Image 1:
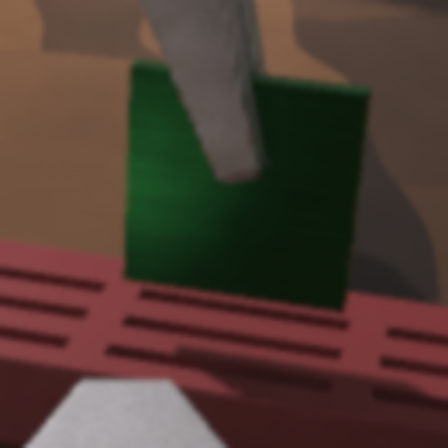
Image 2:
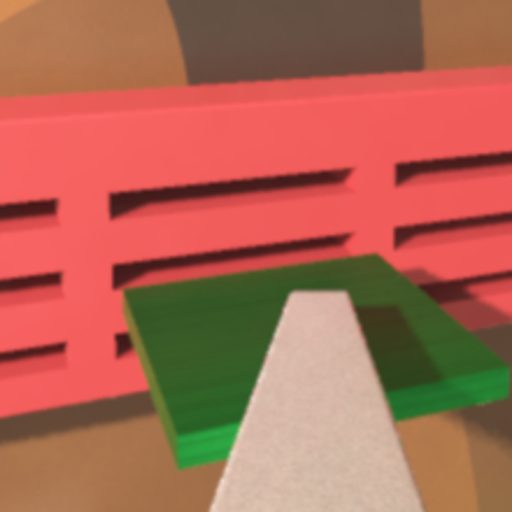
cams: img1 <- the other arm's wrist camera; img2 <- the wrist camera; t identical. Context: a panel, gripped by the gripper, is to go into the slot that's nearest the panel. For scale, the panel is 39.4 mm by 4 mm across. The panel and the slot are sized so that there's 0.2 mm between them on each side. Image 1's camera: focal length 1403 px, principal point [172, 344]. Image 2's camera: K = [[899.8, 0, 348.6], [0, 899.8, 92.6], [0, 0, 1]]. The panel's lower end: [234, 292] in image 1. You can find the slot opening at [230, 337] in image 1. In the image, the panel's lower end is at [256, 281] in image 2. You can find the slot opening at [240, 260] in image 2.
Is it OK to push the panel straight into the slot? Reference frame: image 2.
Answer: Yes. It's lined up and straight, so guide it straight in.
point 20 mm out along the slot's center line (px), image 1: [238, 235]
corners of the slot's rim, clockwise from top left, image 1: [126, 314], [342, 349], [339, 360], [119, 325]
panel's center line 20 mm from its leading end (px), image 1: [241, 187]
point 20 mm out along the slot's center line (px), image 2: [278, 311]
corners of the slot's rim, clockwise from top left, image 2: [111, 264], [356, 231], [355, 256], [112, 291]
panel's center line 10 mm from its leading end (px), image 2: [276, 308]
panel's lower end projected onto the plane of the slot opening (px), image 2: [240, 260]
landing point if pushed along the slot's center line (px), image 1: [230, 337]
